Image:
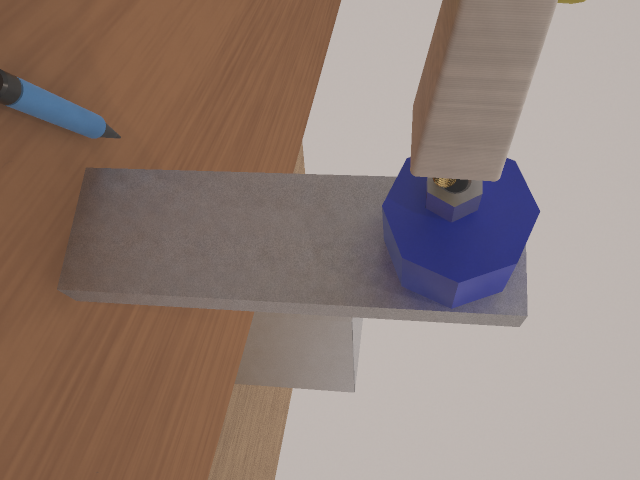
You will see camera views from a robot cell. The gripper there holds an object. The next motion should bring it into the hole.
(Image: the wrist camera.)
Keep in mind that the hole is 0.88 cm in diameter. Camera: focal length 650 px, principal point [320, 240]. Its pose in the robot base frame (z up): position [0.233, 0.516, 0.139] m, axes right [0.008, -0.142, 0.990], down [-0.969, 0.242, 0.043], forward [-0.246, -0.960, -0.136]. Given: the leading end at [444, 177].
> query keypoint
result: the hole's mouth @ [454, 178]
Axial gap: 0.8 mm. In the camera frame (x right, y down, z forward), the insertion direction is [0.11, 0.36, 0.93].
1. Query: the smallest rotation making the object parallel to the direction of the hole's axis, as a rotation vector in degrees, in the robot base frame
[-3, 2, 2]

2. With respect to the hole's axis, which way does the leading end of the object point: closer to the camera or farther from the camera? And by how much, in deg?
2° closer

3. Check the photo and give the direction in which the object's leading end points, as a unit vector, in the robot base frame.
[-0.59, -0.80, -0.07]

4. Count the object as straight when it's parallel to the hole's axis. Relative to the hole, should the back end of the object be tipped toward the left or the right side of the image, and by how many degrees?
Toward the left side, 4 degrees

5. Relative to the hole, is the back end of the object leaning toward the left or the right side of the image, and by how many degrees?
Toward the right side, 4 degrees

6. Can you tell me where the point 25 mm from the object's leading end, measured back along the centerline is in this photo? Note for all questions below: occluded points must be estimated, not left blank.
[456, 136]

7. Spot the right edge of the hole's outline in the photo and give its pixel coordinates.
[468, 180]

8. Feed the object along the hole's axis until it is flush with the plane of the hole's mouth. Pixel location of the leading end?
[444, 178]

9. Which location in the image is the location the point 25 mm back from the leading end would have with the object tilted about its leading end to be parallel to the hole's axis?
[450, 138]
